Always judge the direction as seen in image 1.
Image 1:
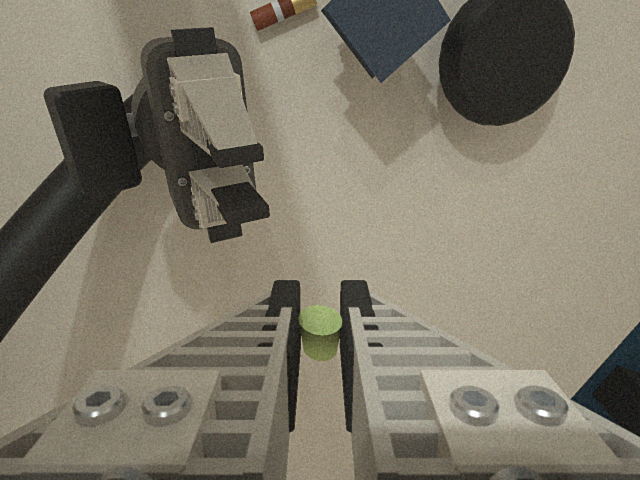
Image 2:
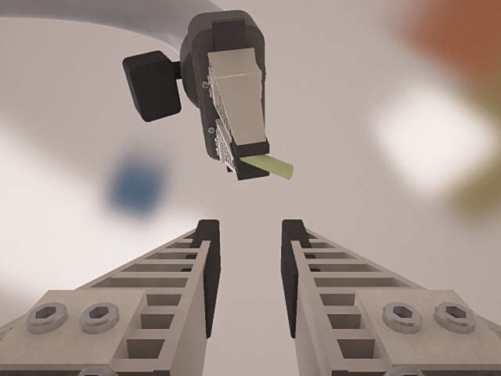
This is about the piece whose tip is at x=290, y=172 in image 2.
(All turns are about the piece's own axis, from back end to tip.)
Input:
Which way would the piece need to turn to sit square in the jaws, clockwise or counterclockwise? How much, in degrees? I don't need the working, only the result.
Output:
8 degrees counterclockwise
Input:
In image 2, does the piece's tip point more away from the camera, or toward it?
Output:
Toward
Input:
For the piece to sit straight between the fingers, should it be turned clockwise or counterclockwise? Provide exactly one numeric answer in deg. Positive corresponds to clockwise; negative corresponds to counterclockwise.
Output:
-8
